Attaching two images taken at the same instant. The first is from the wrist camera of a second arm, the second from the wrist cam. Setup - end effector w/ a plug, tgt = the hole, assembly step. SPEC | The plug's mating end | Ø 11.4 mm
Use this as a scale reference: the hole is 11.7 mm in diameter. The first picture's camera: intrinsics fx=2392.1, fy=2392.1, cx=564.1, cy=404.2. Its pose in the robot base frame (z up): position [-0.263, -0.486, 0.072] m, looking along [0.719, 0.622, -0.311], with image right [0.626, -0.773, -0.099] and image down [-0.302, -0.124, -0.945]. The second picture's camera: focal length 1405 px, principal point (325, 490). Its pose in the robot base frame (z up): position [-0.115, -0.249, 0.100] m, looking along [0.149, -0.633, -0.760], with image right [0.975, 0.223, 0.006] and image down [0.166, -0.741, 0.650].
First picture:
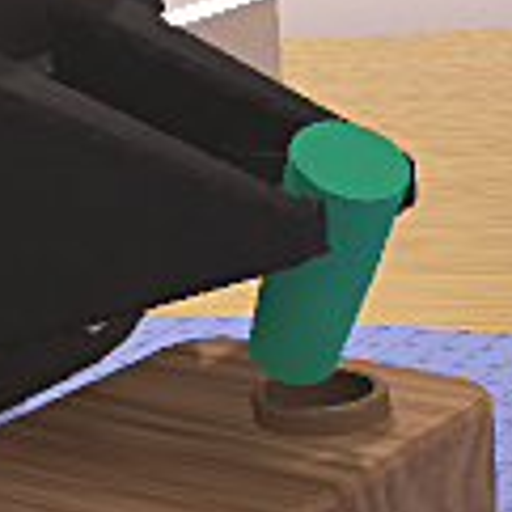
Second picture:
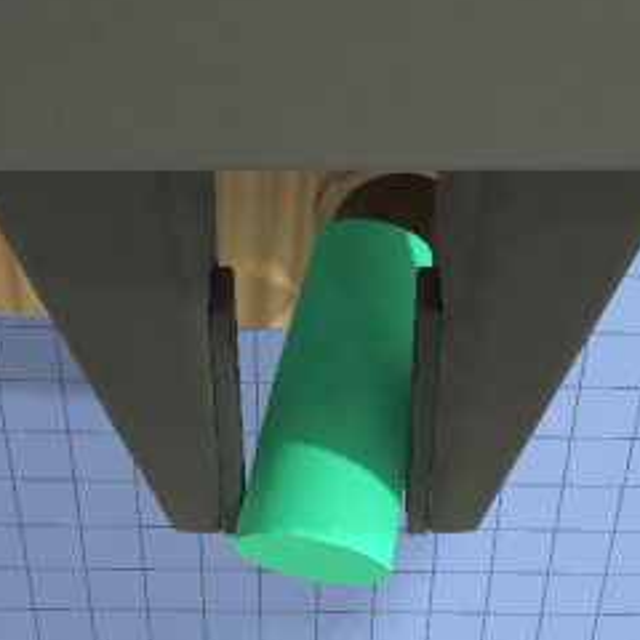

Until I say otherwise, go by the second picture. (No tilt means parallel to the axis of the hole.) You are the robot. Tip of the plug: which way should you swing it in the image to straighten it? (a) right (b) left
b
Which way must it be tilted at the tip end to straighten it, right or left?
left
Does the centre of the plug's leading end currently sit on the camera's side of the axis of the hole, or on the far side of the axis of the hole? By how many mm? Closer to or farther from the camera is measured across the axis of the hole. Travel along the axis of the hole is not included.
Camera's side, 1.8 mm
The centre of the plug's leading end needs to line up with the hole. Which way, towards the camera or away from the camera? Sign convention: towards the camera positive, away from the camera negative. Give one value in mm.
-1.8
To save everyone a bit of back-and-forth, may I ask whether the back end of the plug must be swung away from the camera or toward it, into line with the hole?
Toward
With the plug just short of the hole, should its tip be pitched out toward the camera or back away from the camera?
Back away from the camera
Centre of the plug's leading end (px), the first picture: (292, 352)
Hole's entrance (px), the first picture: (320, 388)
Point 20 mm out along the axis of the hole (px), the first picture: (308, 208)
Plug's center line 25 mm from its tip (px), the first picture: (347, 171)
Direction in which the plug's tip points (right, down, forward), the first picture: [-0.29, 0.70, 0.65]
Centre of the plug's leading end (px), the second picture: (373, 249)
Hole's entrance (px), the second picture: (400, 232)
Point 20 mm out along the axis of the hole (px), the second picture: (410, 389)
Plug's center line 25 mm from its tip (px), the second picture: (315, 541)
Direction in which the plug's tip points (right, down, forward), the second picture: [0.19, -0.93, 0.30]
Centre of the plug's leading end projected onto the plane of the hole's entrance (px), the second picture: (372, 216)
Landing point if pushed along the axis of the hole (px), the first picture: (295, 394)
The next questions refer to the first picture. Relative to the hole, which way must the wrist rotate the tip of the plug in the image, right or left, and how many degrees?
Right, 16 degrees
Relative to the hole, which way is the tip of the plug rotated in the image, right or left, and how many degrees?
Left, 16 degrees
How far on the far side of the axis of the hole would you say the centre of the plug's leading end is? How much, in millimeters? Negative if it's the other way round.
-1.1
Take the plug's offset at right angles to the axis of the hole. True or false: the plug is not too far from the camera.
True
